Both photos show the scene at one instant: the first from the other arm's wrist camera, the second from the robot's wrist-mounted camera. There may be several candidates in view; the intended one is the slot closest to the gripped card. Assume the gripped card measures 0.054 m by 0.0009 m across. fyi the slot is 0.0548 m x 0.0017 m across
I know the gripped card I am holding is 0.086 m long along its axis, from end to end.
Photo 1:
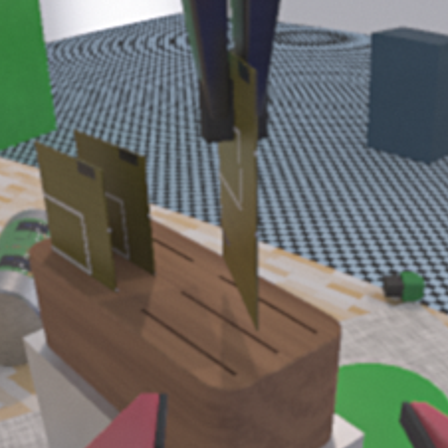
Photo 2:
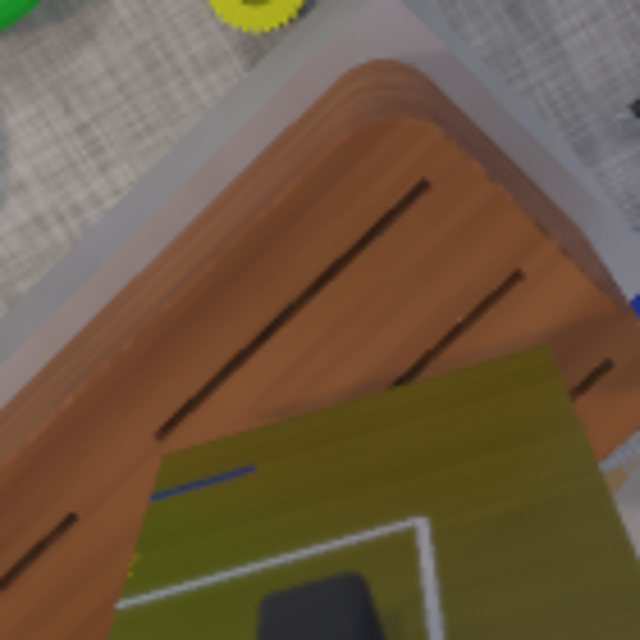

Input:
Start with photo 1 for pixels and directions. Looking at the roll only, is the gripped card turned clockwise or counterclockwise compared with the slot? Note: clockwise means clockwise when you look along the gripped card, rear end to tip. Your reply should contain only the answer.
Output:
Clockwise

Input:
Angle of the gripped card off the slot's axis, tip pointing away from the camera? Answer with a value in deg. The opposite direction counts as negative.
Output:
0

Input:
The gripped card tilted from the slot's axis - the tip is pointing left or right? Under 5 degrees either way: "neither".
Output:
neither

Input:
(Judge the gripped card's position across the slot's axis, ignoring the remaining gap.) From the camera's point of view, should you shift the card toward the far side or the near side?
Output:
The near side

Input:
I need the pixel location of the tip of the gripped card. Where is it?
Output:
[239, 290]

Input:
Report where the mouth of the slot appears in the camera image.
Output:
[226, 320]

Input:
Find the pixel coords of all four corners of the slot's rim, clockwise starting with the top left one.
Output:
[180, 293], [184, 291], [278, 351], [274, 353]

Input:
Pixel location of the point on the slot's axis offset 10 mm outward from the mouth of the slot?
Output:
[225, 296]

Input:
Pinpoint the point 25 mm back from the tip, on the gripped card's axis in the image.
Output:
[237, 228]

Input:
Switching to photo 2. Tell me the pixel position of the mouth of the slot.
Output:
[382, 400]

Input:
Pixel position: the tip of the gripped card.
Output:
[353, 401]

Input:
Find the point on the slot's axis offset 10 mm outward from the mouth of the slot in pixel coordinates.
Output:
[384, 431]

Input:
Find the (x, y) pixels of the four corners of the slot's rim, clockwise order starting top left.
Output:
[247, 516], [514, 271], [522, 280], [256, 523]

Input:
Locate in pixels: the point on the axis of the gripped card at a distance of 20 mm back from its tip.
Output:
[355, 473]

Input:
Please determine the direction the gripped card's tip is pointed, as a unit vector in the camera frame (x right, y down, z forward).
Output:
[0.00, -0.21, 0.98]

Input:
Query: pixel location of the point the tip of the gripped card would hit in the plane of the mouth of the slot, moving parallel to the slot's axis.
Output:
[353, 371]

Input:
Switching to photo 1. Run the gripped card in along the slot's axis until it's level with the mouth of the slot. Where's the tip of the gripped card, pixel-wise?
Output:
[239, 314]
